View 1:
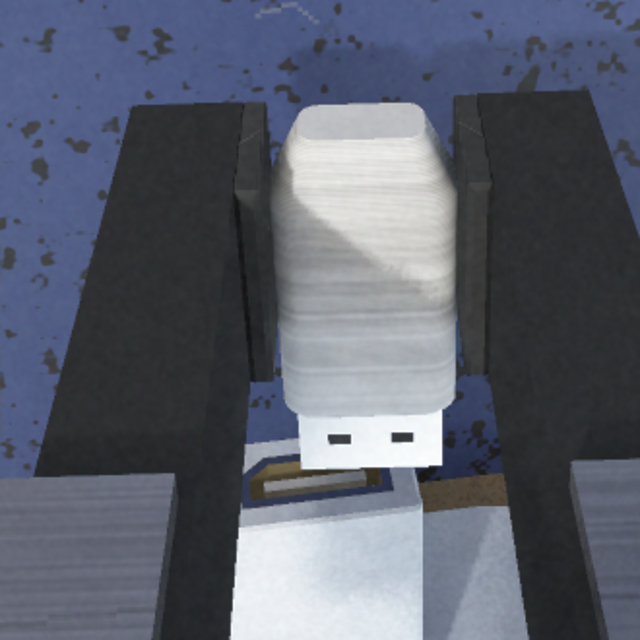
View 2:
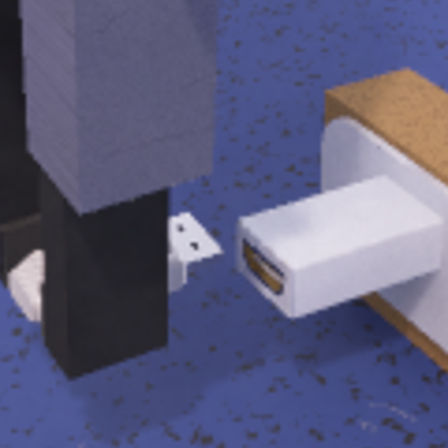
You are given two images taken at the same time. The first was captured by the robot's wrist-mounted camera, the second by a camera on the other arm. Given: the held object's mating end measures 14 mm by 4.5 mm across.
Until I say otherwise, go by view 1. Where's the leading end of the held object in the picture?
(371, 452)
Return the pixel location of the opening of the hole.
(314, 475)
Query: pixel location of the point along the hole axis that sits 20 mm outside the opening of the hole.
(306, 336)
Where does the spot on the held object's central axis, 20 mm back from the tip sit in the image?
(366, 299)
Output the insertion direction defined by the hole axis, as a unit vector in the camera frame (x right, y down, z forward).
[0.03, 0.85, 0.52]
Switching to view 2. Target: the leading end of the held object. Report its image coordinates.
(206, 240)
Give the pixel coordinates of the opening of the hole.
(263, 269)
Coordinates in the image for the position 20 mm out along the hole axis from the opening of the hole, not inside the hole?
(175, 297)
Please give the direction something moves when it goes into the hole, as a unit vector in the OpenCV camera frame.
[0.86, -0.24, 0.45]
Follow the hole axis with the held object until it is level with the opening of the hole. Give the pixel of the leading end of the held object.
(249, 227)
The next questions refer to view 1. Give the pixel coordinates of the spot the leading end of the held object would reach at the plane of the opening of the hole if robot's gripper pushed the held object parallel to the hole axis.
(373, 520)
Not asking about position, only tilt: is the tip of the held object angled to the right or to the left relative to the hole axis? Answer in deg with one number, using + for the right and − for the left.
0
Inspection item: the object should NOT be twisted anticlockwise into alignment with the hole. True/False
False
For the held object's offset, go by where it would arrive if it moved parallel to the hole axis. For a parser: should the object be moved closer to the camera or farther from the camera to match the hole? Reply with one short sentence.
It should be moved farther from the camera.
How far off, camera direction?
6.5 mm too close to the camera.
